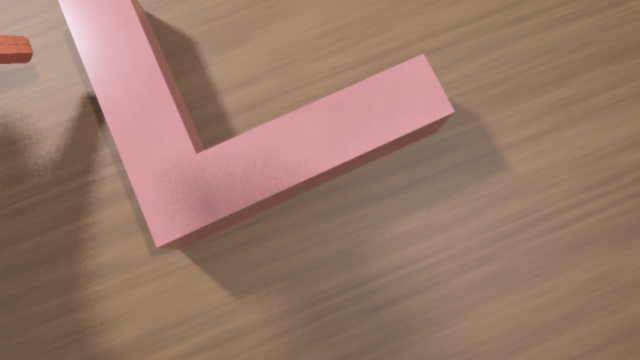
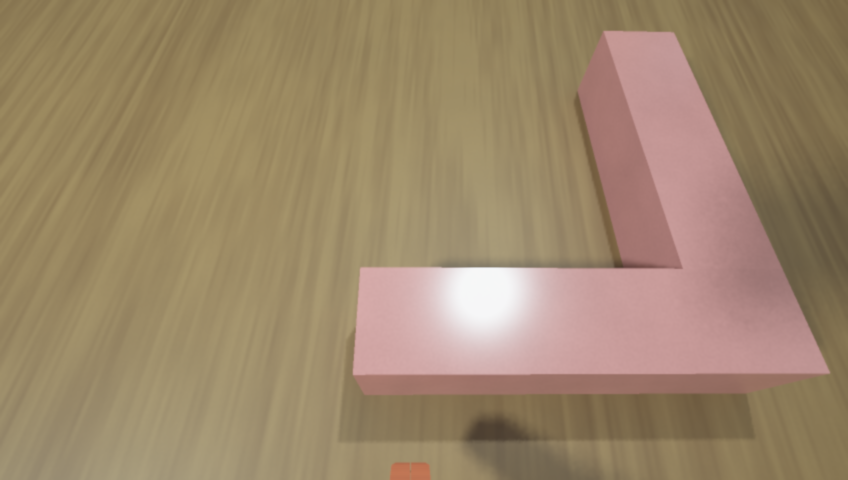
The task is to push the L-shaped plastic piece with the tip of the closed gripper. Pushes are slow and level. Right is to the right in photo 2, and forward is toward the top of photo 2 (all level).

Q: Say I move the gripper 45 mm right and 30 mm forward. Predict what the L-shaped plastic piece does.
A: It slides along with almost no turn.
